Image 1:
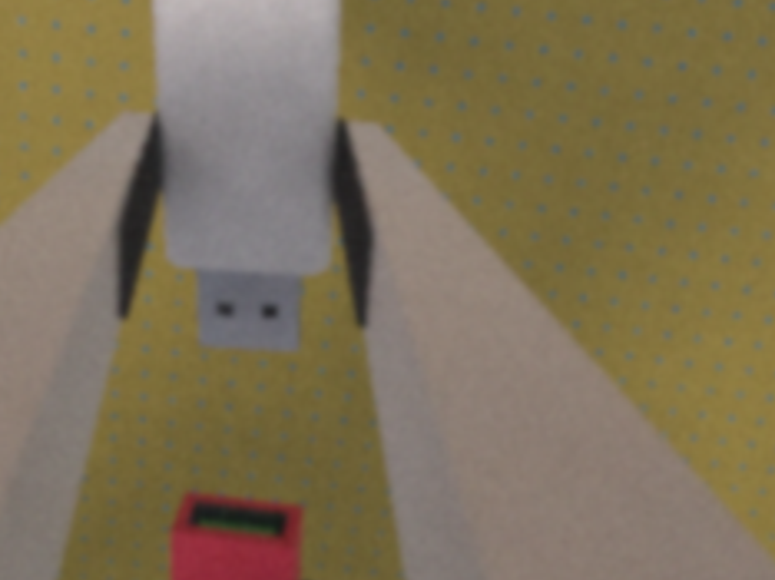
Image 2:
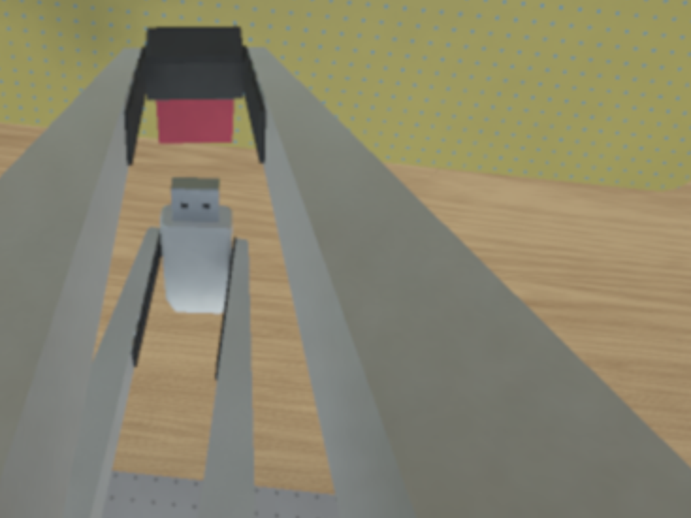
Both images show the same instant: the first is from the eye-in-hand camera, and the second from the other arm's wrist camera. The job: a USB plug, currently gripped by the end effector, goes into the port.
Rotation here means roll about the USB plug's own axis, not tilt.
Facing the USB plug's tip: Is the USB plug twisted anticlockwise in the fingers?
yes
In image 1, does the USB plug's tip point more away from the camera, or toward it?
away
